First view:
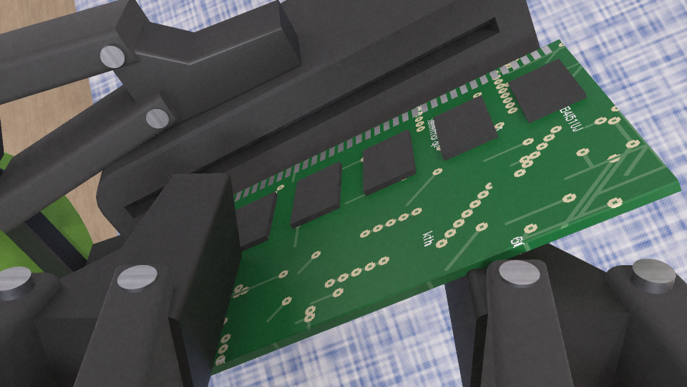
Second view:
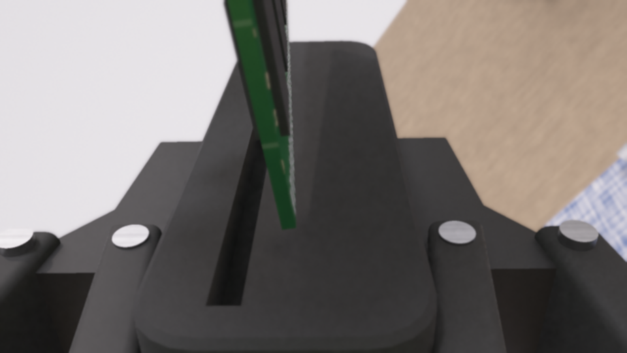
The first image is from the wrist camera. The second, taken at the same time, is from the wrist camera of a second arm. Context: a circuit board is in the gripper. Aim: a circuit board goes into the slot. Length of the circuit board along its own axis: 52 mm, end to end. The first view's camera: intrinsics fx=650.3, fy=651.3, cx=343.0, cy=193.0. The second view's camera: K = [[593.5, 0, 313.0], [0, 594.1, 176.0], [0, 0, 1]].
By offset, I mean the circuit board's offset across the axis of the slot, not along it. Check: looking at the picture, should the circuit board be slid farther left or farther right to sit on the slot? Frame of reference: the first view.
Farther left
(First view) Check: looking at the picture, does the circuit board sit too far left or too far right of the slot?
Too far right
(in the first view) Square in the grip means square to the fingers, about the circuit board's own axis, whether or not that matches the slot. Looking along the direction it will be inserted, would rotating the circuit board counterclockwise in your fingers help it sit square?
No
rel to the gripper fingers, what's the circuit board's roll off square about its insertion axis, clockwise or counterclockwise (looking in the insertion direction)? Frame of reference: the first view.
counterclockwise
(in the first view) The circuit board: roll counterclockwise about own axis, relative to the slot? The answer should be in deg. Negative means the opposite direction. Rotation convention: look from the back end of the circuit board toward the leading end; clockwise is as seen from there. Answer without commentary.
3
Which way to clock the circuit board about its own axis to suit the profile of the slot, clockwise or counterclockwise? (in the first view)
Clockwise
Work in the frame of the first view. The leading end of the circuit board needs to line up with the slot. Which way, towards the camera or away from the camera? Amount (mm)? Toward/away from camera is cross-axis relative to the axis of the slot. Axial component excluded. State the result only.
Towards, 2 mm
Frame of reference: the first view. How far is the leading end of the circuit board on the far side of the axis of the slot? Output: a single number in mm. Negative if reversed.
2
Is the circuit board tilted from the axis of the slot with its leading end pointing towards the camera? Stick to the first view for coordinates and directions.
No
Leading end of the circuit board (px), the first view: (353, 140)
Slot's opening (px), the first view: (307, 121)
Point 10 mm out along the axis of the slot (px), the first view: (313, 144)
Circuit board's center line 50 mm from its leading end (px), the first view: (350, 307)
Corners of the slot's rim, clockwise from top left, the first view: (124, 206), (494, 17), (499, 32), (134, 218)
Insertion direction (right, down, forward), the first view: [-0.17, -0.53, 0.83]
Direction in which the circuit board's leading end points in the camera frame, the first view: [0.02, -0.51, 0.86]
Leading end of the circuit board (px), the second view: (285, 55)
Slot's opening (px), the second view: (263, 127)
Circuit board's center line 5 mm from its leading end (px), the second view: (280, 27)
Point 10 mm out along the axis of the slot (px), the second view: (259, 68)
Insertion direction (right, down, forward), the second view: [0.03, 0.88, 0.48]
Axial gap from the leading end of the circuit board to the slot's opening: 10 mm
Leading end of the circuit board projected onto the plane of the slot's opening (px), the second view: (287, 109)
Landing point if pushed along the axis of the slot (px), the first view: (345, 119)
